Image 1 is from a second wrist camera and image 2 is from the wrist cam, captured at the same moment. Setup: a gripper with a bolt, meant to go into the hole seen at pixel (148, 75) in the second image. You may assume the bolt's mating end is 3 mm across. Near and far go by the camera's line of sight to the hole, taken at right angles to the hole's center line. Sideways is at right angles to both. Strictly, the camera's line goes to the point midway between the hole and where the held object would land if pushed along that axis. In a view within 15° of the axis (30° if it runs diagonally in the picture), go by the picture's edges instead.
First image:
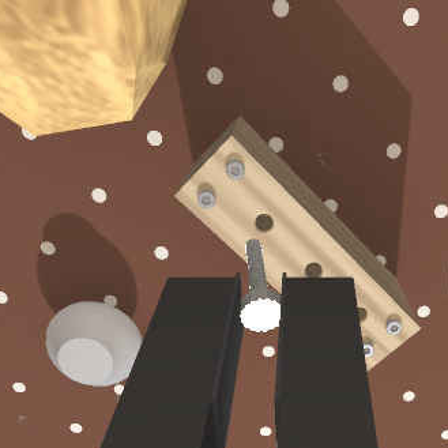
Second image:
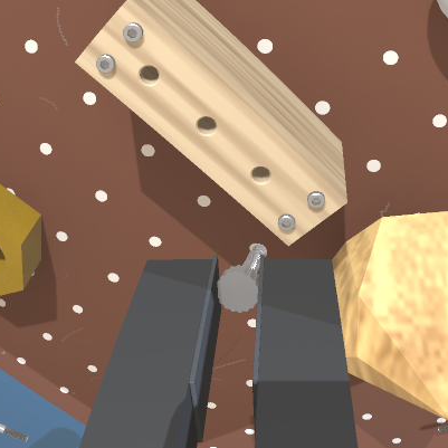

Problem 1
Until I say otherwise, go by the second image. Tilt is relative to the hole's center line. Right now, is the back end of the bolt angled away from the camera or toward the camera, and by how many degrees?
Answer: Toward the camera, 13.0 degrees
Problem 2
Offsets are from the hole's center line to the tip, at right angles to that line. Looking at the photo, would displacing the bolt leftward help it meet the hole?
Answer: Yes
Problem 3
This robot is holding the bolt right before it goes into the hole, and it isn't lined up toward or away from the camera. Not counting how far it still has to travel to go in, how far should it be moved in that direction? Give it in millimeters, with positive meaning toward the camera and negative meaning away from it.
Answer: +16 mm
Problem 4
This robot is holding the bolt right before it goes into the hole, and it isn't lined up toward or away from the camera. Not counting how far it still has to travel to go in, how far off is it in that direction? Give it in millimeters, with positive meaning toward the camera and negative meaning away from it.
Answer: -16 mm
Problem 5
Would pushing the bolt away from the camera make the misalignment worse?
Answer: Yes
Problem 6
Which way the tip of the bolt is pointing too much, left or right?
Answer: It points too much to the right.
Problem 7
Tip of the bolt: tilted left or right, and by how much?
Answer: Right by 11.4°
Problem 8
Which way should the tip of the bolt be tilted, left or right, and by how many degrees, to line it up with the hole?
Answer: Left, 11.4 degrees
